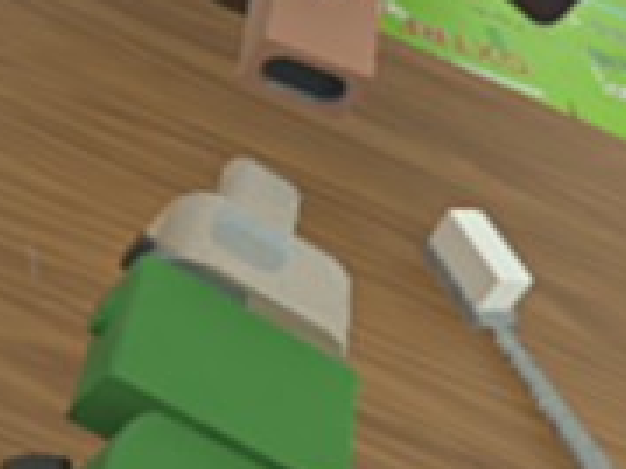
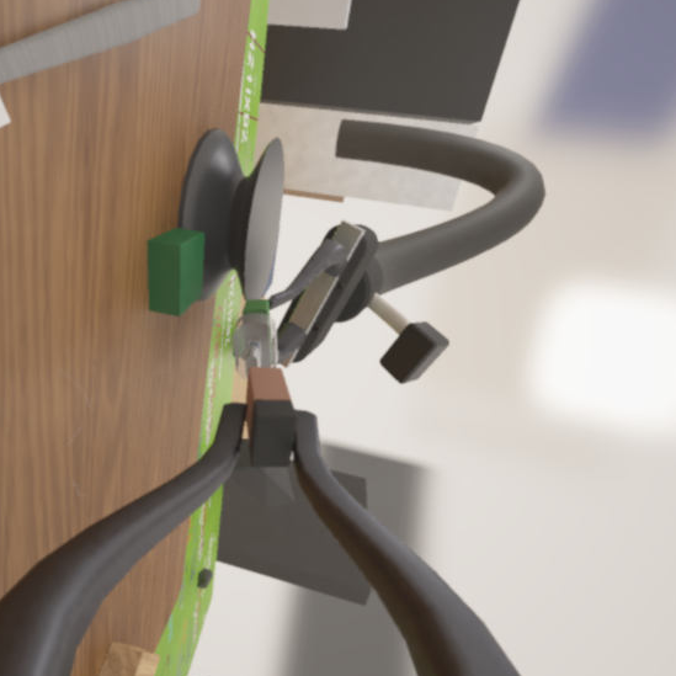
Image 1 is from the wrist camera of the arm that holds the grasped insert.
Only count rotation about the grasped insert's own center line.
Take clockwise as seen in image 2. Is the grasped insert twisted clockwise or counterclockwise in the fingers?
counterclockwise

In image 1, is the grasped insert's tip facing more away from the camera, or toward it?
away

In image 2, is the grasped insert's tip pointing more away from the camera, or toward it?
toward
